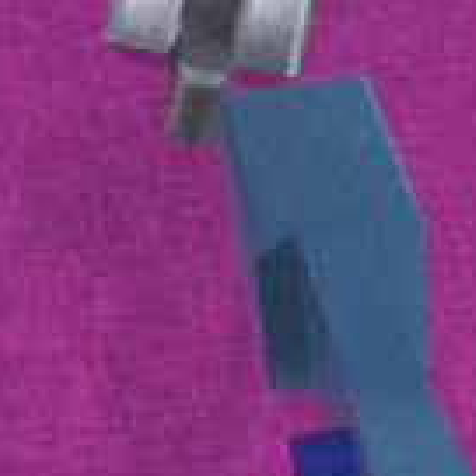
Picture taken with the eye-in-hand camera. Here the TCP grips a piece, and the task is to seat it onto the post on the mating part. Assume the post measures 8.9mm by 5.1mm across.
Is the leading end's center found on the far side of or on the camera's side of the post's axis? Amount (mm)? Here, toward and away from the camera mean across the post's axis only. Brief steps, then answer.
Leading end at [296, 158], post at [195, 113]
Gap along the axis ≈ 2.8 mm
Pushed straight on, it lands at [296, 144]
Its miss has a component of 30.6 px away from the camera
Scale that way ≈ 8.28 px/mm
Offset = 30.6 / 8.28 = 3.7 mm
Final answer: 3.7 mm to the far side

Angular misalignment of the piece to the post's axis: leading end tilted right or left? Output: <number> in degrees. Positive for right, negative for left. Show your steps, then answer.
Leading end at [296, 158]
30 mm back along its center line: [358, 346]
If it were straight, that would be at [304, 338]
The difference has a component of 54.2 px right
At about 11.19 px/mm, that's 54.2 / 11.19 = 4.8 mm
Its rear end leans asin(4.8 / 30) = 9° that way, so its leading end points left
Final answer: -9

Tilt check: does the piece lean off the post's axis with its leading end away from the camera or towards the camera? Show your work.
Leading end at [296, 158]
30 mm back along its center line: [358, 346]
If it were straight, that would be at [304, 338]
The difference has a component of 12.3 px away from the camera
At about 8.84 px/mm, that's 12.3 / 8.84 = 1.4 mm
Its rear end leans asin(1.4 / 30) = 3° that way, so its leading end points towards the camera
Final answer: towards

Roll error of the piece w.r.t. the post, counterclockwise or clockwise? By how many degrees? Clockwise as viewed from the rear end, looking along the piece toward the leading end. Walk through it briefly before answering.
Across its leading end, its midline runs from [222, 170] to [370, 146]
Matched to the post, that would run from [223, 151] to [368, 164]
So it's rolled about 17° counterclockwise
Final answer: 17 degrees counterclockwise

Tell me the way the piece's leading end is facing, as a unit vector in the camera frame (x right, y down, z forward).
[-0.26, -0.57, 0.78]

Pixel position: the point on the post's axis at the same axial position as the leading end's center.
[194, 127]

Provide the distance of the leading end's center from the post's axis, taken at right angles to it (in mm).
11.0
